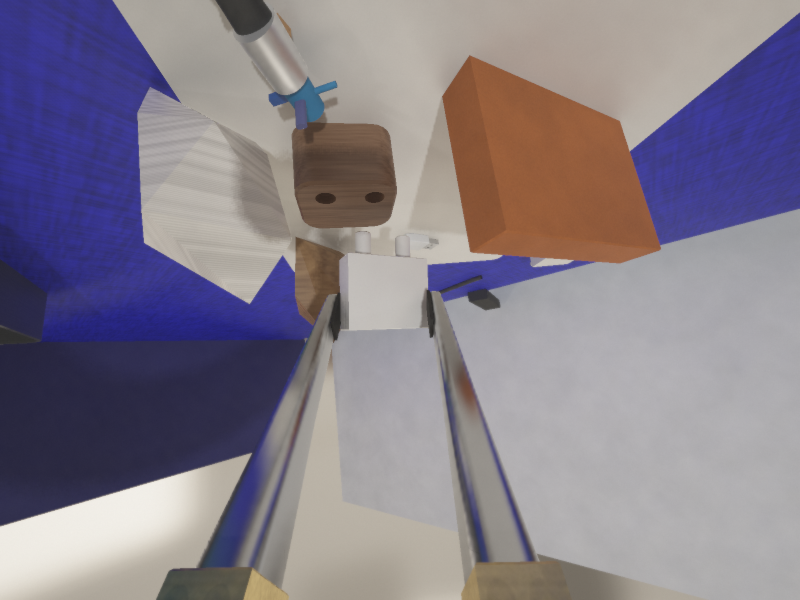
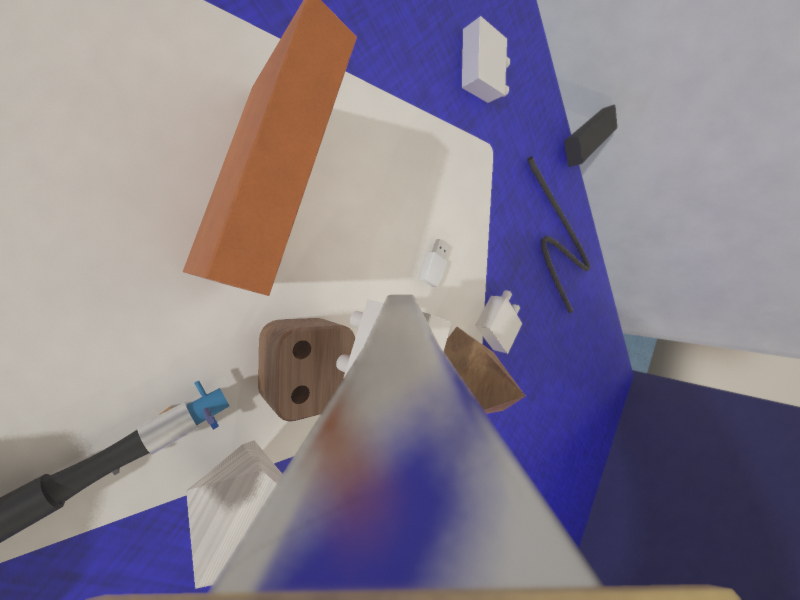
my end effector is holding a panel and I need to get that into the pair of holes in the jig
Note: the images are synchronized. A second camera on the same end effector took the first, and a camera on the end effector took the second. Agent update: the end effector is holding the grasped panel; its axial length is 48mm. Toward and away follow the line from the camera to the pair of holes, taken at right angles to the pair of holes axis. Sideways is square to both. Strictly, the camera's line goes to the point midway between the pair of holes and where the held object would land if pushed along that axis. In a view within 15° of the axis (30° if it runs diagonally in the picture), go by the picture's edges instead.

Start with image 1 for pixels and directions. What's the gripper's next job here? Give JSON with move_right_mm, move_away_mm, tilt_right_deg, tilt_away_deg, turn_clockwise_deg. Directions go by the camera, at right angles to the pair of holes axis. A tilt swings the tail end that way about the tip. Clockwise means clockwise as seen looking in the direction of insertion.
{"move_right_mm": -13.5, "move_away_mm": -20.7, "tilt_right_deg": 5, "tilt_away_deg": -8, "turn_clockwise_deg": -16}
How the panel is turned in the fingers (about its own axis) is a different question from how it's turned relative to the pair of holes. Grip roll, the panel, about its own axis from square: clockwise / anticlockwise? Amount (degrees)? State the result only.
clockwise, 26°
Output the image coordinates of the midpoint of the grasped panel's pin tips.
(383, 235)
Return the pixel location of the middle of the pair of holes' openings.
(350, 198)
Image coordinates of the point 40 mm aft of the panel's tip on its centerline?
(385, 313)
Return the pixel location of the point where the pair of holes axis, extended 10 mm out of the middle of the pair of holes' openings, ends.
(352, 218)
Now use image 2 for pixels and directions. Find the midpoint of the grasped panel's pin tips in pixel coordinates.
(348, 340)
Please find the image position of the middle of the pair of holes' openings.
(301, 372)
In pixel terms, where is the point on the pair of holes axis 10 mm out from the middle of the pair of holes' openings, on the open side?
(310, 378)
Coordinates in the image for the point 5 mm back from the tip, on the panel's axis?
(355, 342)
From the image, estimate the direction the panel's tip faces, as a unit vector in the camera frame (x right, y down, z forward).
[-0.74, -0.16, 0.66]
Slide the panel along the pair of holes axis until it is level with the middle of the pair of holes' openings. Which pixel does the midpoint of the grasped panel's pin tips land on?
(339, 336)
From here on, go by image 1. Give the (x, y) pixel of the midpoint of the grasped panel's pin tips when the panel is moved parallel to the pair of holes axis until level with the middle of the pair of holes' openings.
(381, 217)
